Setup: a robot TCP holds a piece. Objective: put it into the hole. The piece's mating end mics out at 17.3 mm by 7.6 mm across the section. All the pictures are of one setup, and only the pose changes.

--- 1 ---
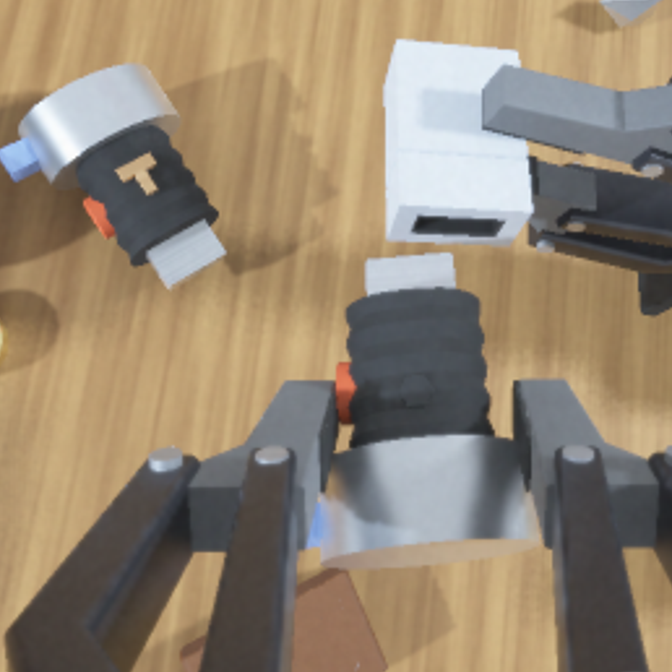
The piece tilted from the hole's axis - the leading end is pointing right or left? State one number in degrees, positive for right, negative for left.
-2

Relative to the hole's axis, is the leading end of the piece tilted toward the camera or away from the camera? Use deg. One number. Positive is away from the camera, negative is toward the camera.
3

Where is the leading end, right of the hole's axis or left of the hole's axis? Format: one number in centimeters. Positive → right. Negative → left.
-1.0

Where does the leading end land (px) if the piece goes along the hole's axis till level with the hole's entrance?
(409, 224)

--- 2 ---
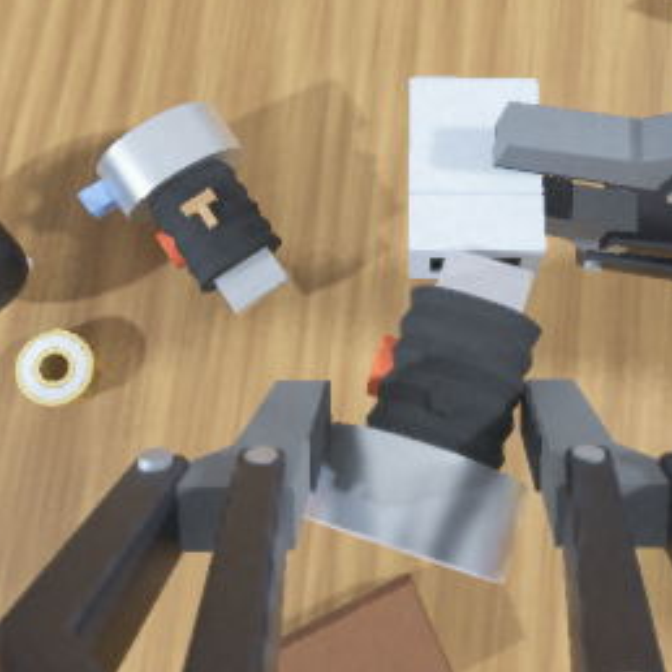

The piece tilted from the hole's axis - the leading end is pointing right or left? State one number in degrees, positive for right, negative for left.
18

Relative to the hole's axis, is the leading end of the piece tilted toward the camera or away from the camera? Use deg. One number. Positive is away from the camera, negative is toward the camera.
1

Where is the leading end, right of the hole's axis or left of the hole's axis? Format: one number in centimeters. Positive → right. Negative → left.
0.3

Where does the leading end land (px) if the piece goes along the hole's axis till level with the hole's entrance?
(490, 253)

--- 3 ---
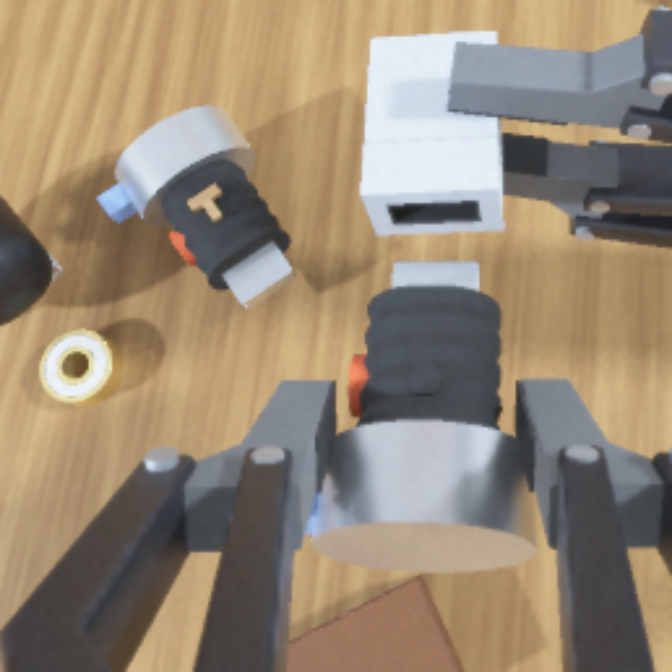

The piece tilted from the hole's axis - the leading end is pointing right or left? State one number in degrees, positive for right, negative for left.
1

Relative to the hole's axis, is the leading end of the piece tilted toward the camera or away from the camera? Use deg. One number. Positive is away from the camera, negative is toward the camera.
8

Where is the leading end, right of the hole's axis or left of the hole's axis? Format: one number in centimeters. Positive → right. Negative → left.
0.1

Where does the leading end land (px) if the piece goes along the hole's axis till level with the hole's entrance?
(438, 227)

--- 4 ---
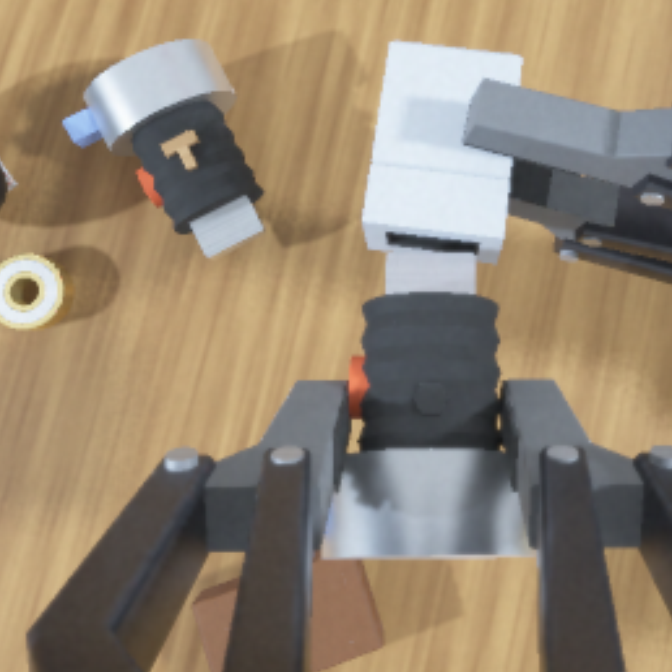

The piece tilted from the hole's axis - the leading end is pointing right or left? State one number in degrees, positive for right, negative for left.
-7

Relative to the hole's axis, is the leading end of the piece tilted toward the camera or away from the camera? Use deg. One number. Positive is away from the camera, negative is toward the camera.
4

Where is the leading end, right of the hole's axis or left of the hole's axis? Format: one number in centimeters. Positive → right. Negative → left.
0.0

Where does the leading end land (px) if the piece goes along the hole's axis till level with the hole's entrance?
(432, 243)

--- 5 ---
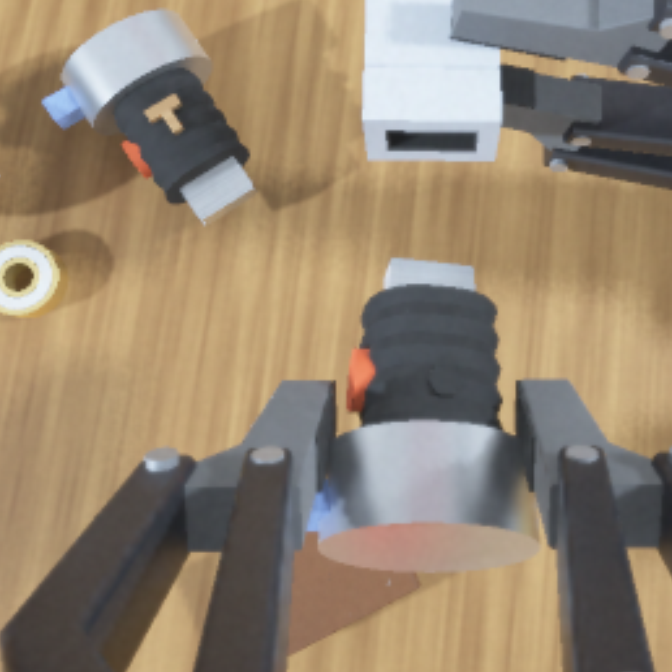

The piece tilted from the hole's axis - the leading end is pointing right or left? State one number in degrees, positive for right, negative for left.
0

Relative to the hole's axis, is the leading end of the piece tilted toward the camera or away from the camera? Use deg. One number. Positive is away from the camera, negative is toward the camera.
13

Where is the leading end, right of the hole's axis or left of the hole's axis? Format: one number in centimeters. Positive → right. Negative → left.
-0.1

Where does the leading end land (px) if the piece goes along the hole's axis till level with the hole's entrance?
(428, 164)

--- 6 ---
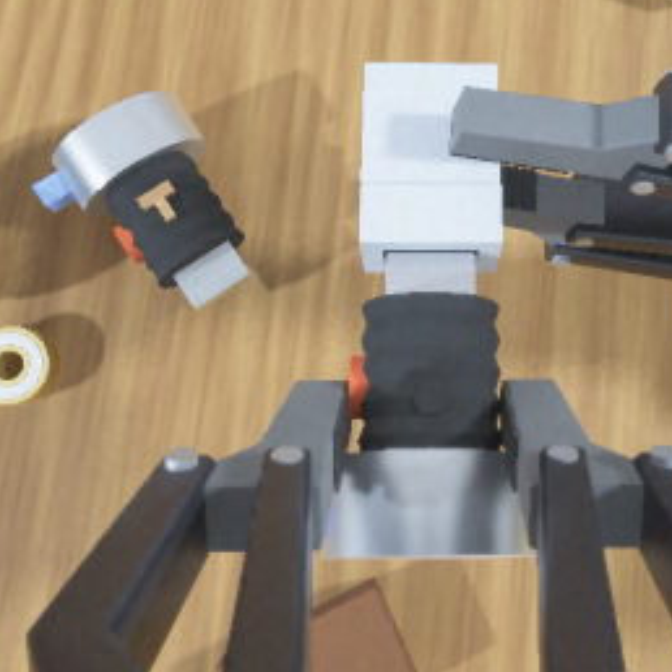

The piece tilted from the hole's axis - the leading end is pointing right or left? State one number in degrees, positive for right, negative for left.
0

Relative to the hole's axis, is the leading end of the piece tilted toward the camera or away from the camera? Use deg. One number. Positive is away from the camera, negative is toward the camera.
0

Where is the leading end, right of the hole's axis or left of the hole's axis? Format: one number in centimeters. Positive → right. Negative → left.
0.0

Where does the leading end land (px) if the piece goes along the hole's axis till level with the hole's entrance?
(430, 258)

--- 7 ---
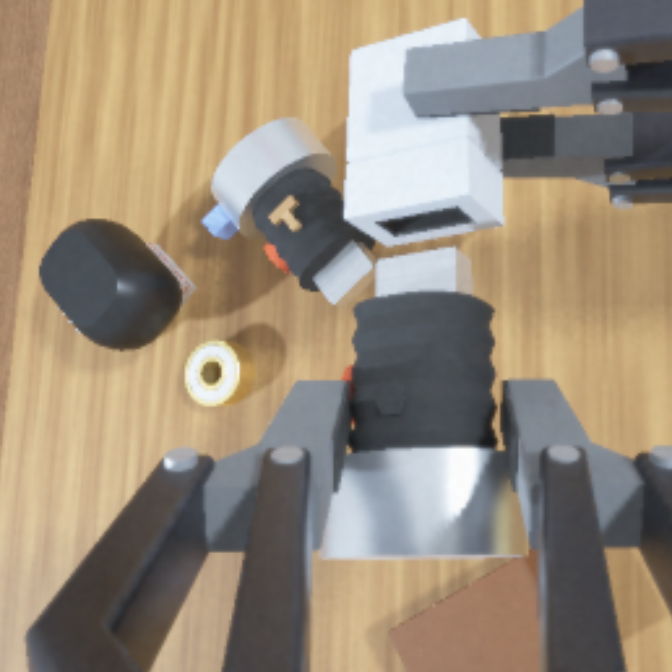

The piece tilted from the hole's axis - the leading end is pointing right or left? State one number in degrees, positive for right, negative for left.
0

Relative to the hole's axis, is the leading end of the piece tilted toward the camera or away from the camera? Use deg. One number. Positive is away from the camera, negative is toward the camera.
0

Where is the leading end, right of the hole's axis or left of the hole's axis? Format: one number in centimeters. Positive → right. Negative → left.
0.0

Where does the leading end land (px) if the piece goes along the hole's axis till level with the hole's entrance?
(424, 222)

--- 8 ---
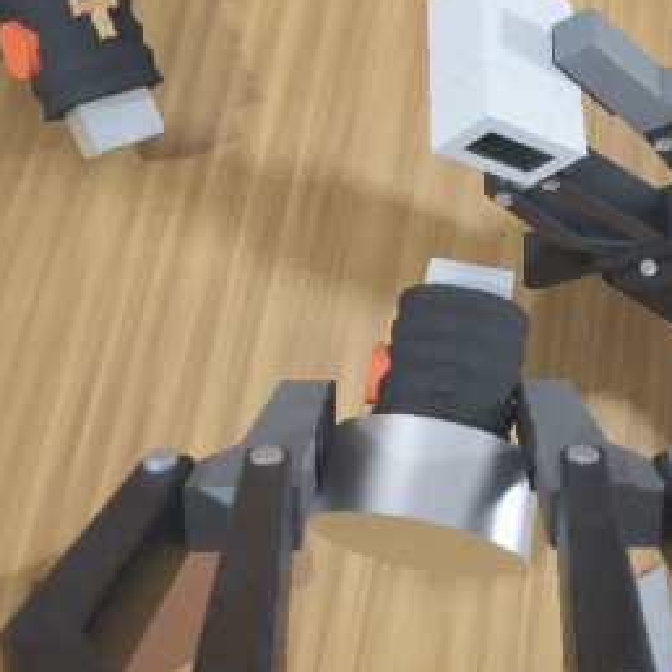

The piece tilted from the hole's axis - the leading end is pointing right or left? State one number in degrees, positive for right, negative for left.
11

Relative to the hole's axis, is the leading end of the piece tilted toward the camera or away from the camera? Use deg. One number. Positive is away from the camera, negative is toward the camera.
13

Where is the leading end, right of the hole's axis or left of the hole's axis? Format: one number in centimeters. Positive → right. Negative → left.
-0.9

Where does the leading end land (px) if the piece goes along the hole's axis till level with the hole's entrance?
(467, 176)
